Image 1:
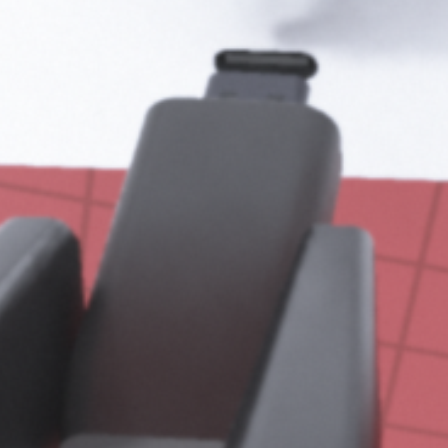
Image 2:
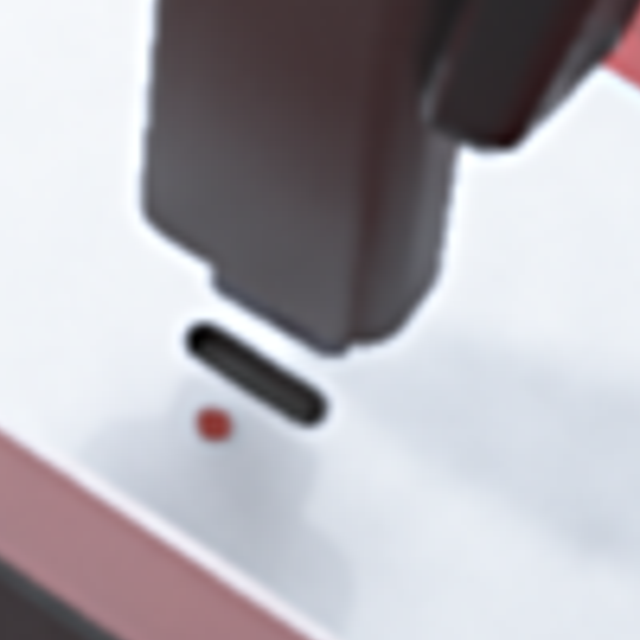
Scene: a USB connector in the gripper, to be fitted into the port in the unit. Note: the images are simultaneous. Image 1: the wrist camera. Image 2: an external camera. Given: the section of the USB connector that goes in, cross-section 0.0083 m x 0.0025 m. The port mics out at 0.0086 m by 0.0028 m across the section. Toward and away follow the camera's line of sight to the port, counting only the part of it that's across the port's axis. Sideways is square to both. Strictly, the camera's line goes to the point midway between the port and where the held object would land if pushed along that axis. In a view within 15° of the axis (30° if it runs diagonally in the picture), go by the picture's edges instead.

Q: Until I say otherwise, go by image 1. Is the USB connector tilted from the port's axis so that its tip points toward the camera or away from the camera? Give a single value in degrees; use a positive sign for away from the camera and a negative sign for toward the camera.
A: -6
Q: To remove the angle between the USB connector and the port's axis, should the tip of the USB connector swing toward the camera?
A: no
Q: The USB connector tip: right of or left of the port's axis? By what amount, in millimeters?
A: 0.2 mm left
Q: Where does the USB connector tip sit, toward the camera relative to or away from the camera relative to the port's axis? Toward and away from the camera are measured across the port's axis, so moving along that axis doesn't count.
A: toward
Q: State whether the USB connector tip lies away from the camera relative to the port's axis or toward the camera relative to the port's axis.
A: toward
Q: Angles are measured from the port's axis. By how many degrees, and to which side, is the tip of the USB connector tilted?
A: 2° to the right
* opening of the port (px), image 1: (265, 64)
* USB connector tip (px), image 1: (259, 84)
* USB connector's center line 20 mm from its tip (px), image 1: (217, 250)
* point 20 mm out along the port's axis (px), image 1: (237, 206)
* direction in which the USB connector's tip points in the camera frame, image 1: [0.01, -0.73, 0.69]
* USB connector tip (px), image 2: (280, 312)
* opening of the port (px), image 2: (256, 373)
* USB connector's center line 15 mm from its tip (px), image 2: (298, 147)
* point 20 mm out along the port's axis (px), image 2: (318, 142)
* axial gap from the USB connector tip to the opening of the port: 4.5 mm
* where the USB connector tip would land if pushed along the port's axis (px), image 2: (266, 361)
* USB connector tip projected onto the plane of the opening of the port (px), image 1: (265, 54)
